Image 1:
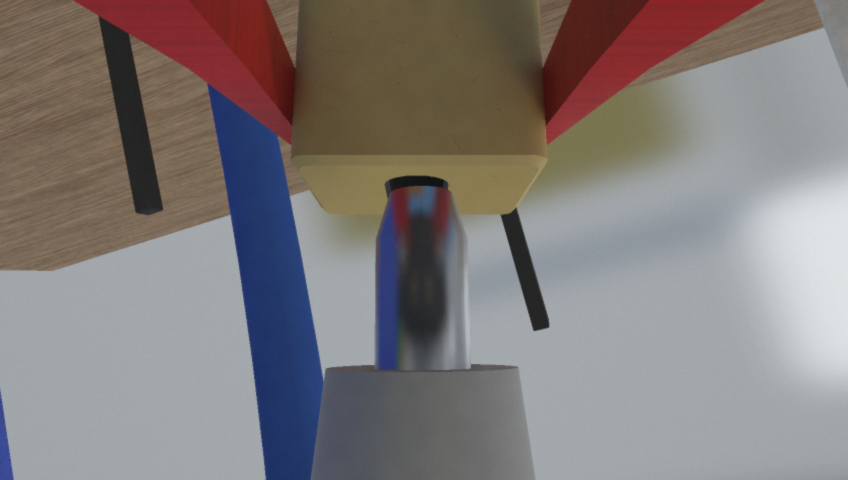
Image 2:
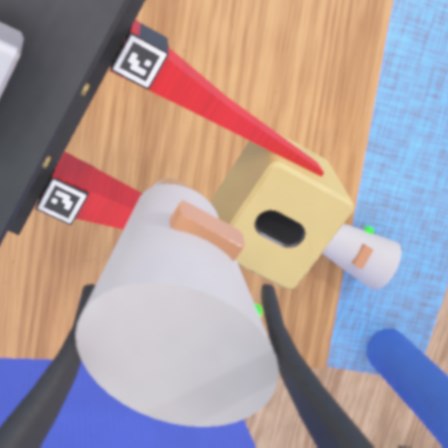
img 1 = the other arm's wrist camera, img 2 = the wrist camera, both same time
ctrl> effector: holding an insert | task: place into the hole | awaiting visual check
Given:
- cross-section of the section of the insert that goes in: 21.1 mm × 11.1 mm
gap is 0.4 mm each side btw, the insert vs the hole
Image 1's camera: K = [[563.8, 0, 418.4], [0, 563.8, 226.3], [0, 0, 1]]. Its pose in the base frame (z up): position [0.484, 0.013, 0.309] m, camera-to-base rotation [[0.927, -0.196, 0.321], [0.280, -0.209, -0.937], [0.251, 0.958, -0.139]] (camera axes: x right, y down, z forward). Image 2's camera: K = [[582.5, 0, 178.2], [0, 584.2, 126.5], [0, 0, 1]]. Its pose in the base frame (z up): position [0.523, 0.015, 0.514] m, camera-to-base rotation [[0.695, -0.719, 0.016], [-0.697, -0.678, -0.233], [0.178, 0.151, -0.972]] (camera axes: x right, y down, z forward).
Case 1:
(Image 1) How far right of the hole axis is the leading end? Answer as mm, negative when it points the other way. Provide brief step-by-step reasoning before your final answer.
Leading end at (420, 202), hole at (416, 191)
Gap along the axis ≈ 16.1 mm
Pushed straight in, it lands at (420, 89)
Its miss has a component of 3.2 px right
Scale that way ≈ 5.53 px/mm
Offset = 3.2 / 5.53 = 0.6 mm
Answer: 0.6

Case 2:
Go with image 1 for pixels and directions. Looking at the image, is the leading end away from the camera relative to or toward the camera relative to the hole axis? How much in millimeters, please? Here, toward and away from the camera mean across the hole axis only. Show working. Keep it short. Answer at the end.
Image 1: leading end at (420, 202), hole at (416, 191)
Image 2: leading end at (178, 191), hole at (280, 229)
Let g be the gap along the axis, d the offset away from image 1's camera, and s the offset to the right in image 1
s ≈ 0.6 mm
In image 1 it looks 1.4 mm out along the axis: 0.96 g + 0.28 d = 1.4
In image 2 it looks -33.3 mm across the axis (right is positive): 0.67 d + 0.74 s = -33.3
Solving: g = 16.1 mm, d = -50.4 mm
Answer: toward, 50.4 mm

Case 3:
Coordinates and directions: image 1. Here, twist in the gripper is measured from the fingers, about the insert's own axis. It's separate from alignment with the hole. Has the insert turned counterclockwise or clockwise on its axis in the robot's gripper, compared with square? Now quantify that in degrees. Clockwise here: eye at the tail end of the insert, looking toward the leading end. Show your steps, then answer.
Across its leading end, its midline runs from (389, 202) to (450, 202)
Square in the fingers, that would run from (394, 206) to (447, 198)
So it's rolled about 31° clockwise
Answer: clockwise, 31°

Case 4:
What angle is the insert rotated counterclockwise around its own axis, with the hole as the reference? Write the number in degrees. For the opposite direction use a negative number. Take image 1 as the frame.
-1

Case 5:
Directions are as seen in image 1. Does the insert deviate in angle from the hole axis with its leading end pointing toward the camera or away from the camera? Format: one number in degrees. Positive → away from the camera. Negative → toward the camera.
0

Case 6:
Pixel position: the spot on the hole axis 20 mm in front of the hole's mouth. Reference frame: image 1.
(416, 280)

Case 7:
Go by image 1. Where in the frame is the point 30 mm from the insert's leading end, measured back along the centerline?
(422, 444)

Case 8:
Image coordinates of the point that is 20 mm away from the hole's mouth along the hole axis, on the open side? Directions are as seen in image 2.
(287, 254)

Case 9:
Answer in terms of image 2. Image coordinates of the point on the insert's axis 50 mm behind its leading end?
(178, 261)

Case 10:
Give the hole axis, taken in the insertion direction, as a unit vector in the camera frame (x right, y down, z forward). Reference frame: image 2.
[0.01, -0.33, 0.94]

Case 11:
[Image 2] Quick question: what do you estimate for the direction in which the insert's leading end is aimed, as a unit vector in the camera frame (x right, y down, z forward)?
[0.00, -0.33, 0.94]

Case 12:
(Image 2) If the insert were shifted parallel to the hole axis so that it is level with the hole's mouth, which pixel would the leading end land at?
(178, 174)

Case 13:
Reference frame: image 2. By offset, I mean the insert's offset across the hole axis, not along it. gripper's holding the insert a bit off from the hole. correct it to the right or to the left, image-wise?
to the right

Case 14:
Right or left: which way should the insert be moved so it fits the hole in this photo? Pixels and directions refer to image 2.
right
